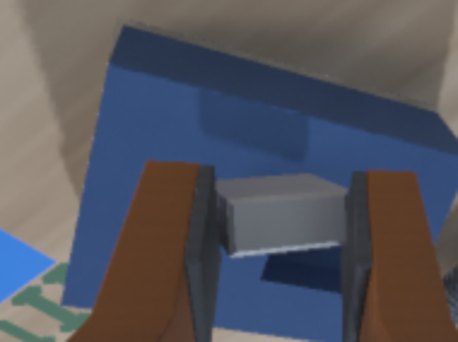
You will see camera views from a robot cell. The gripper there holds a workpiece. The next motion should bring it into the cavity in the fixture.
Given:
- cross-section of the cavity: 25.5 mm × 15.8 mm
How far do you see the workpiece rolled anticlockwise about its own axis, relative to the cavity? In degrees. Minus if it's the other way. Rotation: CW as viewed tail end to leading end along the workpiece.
+16
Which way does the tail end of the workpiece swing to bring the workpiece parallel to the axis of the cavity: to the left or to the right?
left
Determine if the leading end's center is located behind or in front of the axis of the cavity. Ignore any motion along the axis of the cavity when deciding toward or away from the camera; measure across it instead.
in front
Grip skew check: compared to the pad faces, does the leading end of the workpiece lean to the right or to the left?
left
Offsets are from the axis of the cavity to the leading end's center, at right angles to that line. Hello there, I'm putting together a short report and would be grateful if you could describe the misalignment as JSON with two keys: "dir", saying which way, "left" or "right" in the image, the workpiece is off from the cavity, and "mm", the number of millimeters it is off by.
{"dir": "left", "mm": 11}
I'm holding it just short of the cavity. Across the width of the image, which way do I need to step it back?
To the right.
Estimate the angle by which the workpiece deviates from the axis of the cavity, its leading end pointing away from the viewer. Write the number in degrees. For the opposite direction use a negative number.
+18
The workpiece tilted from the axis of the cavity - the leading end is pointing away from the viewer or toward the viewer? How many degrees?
away, 18°
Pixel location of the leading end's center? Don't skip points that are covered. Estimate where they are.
(259, 200)
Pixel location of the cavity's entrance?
(333, 258)
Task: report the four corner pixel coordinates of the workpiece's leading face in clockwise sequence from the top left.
(211, 184), (303, 177), (305, 214), (213, 223)
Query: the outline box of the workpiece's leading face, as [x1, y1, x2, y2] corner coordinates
[211, 177, 305, 223]
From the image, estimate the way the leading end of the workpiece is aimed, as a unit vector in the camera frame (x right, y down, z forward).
[-0.34, -0.14, 0.93]
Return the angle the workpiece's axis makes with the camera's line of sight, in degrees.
14°
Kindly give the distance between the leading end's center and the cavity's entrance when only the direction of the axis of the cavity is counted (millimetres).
4 mm
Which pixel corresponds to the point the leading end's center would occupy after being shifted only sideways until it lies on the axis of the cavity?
(336, 268)
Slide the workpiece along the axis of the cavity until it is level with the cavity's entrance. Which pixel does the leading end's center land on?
(258, 190)
